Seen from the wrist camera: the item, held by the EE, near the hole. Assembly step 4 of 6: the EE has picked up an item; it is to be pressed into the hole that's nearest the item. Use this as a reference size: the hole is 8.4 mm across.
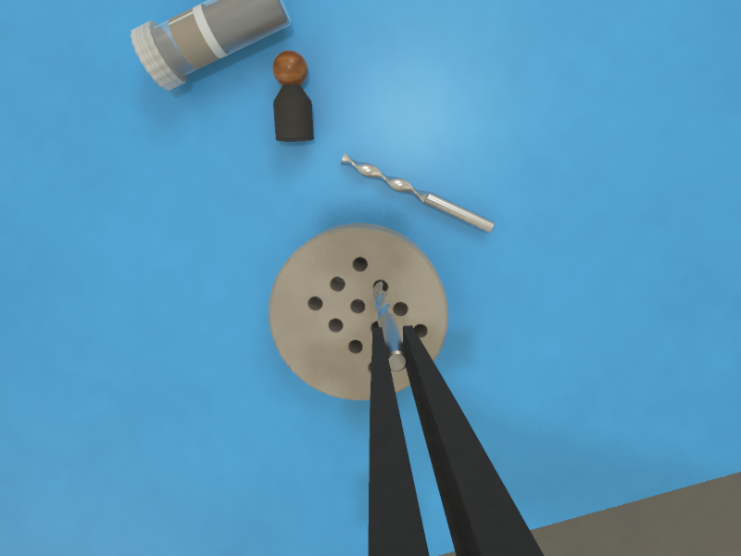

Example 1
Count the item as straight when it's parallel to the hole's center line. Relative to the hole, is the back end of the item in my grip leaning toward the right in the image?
Yes

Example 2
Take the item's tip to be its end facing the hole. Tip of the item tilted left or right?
Left

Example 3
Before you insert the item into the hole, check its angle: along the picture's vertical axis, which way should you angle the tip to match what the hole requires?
Down

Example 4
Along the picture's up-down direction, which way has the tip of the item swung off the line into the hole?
Upward

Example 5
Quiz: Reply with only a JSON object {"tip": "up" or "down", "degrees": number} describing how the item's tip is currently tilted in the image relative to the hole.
{"tip": "up", "degrees": 2}

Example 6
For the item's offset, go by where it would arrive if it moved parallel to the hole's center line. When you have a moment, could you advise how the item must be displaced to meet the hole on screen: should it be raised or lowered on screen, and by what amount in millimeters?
Lowered, 1.4 mm

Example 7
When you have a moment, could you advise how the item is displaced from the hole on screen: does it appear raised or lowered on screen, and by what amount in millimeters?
Raised, 1.4 mm
